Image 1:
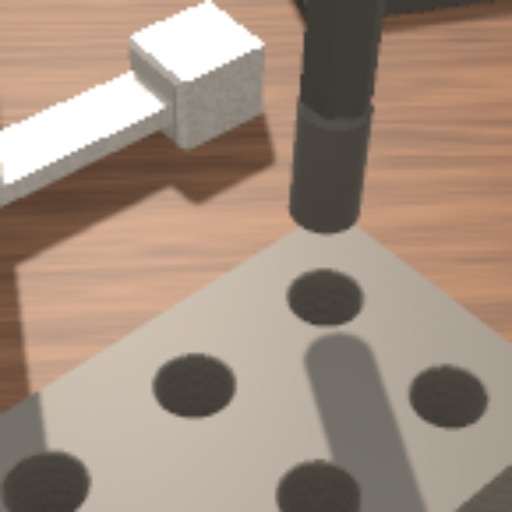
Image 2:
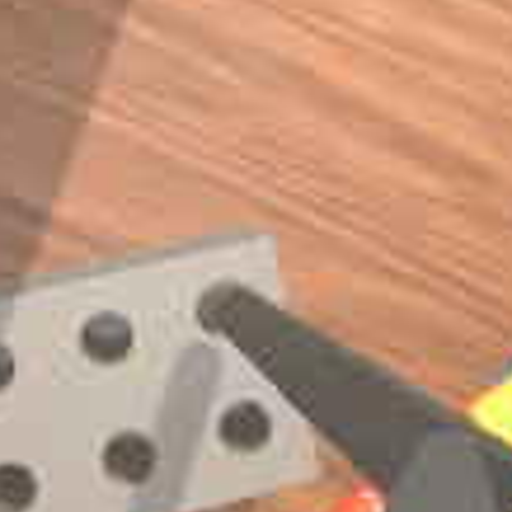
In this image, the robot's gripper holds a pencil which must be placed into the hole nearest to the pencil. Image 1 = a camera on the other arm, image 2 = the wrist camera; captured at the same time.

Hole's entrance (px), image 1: [325, 297]
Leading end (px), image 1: [323, 216]
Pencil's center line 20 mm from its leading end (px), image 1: [341, 50]
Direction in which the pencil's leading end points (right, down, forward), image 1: [-0.14, 0.67, 0.73]
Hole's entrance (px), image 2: [221, 310]
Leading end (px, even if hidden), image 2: [228, 304]
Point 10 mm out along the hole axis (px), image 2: [225, 317]
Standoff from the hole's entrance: 9.7 mm
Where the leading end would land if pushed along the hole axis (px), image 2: [224, 298]
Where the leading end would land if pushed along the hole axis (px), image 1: [319, 284]

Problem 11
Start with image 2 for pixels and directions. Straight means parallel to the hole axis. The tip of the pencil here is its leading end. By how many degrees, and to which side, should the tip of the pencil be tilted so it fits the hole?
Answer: 3° to the right

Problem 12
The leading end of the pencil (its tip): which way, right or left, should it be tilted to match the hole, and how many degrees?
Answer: Right, 3°

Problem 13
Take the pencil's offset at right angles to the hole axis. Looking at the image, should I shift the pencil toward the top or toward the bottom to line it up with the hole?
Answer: Shift it toward the bottom of the image.
